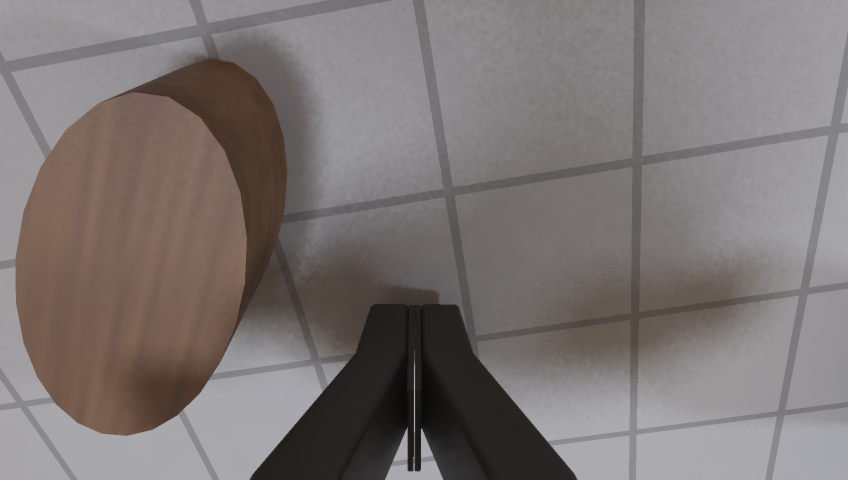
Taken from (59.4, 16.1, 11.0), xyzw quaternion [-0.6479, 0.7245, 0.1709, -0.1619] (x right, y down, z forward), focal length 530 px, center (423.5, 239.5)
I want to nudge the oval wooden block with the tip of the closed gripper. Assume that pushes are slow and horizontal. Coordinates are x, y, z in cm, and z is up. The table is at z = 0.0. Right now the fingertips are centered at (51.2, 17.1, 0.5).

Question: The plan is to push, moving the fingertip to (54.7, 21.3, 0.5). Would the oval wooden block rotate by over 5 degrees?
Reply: No
